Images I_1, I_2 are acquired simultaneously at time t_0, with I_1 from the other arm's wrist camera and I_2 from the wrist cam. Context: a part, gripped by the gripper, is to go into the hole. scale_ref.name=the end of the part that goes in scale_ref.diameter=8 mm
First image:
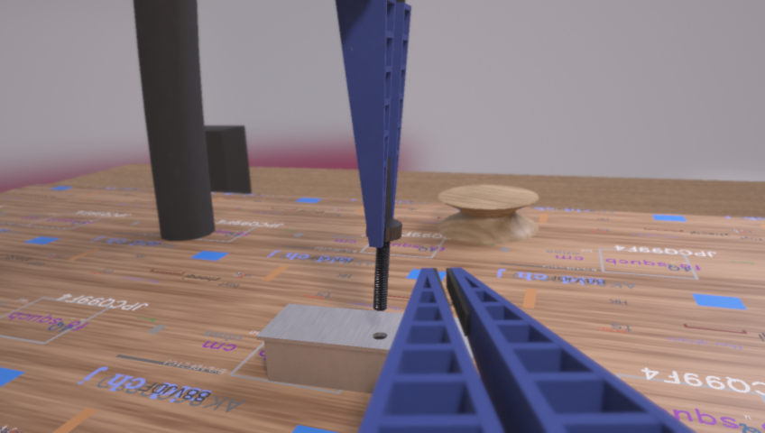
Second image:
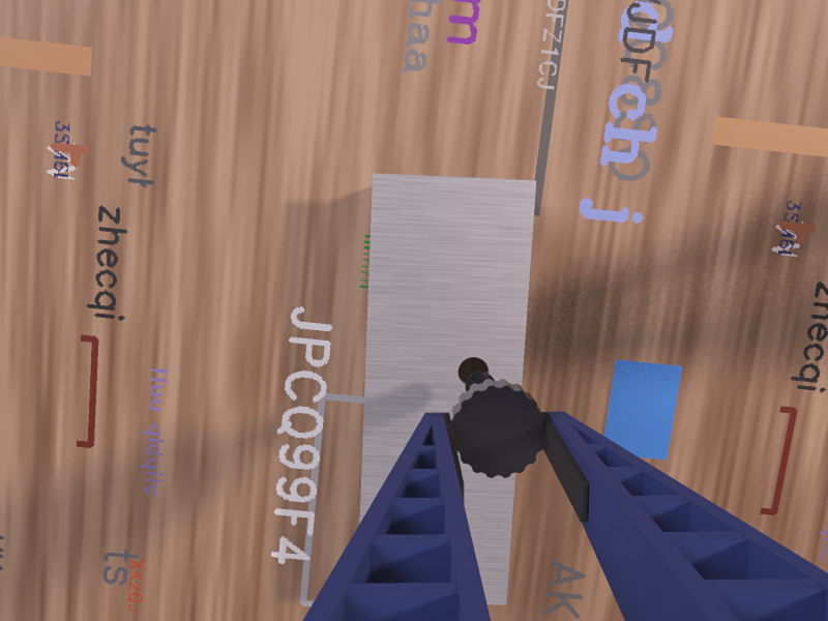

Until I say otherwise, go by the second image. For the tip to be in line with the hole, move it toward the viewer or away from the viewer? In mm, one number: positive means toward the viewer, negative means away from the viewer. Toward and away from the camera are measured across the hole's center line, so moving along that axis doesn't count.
-1
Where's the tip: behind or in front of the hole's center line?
In front
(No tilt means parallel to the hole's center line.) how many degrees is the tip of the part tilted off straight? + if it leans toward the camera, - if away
-5°
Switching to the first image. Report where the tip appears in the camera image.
(379, 308)
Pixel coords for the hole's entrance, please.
(379, 335)
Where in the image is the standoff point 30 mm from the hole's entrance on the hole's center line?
(377, 286)
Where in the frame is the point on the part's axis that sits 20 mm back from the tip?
(381, 275)
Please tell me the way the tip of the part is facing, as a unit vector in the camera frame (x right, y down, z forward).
[-0.05, 0.97, 0.25]
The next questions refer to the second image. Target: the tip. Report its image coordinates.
(480, 385)
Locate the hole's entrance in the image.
(473, 372)
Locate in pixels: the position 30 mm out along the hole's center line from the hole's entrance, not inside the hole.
(483, 403)
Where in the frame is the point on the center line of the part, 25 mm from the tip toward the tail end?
(488, 406)
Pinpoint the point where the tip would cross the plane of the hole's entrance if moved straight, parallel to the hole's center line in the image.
(474, 369)
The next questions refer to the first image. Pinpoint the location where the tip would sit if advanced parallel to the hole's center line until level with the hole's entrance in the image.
(381, 336)
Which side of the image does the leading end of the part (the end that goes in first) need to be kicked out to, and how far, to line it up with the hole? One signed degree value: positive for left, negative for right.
-5°
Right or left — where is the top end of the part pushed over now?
It is pushed over to the right.
